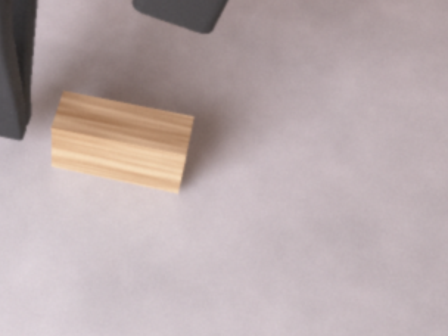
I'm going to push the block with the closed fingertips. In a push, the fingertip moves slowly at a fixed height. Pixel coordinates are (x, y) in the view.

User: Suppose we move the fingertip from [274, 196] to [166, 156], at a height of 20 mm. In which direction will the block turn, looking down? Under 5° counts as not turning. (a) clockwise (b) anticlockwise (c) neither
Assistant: c
